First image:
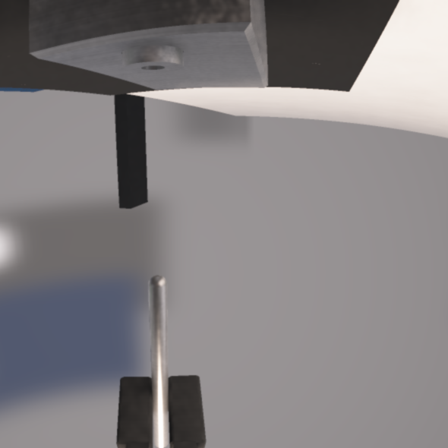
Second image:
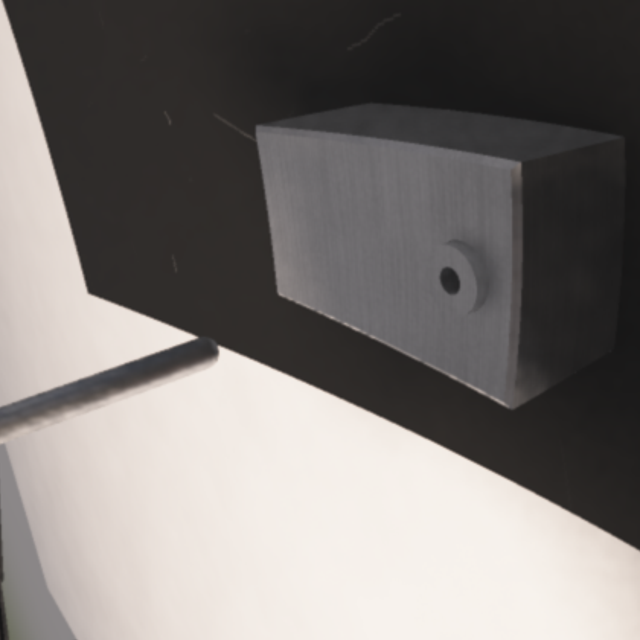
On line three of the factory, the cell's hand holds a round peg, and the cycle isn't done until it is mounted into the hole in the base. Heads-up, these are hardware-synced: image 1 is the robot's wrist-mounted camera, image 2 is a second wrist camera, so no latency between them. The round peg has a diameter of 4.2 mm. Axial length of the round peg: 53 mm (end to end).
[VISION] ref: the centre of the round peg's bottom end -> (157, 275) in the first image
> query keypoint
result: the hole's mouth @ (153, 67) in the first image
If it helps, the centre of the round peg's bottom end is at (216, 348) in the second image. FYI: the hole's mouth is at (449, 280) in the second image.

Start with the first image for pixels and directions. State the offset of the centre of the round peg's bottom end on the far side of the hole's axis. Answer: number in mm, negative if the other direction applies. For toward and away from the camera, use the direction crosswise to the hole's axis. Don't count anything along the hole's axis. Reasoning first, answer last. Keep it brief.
The first image: tip at (157, 275), hole at (153, 67)
The second image: tip at (216, 348), hole at (449, 280)
Let g be the gap along the axis, d the offset away from the first image's camera, and s the offset to the right in the first image
s ≈ -0.3 mm
In the first image it looks 42.0 mm out along the axis: 0.98 g + 0.19 d = 42.0
In the second image it looks -2.4 mm across the axis (down is positive): -0.75 d + 0.66 s = -2.4
Solving: g = 42.3 mm, d = 2.9 mm
=> 2.9
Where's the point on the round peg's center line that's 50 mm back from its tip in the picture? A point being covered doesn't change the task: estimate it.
(161, 436)
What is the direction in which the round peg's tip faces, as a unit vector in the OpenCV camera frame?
[-0.03, -0.93, -0.38]
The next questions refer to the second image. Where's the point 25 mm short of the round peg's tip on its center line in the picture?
(37, 412)
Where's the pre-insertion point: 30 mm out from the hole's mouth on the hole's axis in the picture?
(304, 336)
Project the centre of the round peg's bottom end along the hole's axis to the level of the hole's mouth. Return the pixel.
(437, 268)
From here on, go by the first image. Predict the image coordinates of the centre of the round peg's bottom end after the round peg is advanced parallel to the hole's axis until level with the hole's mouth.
(151, 70)
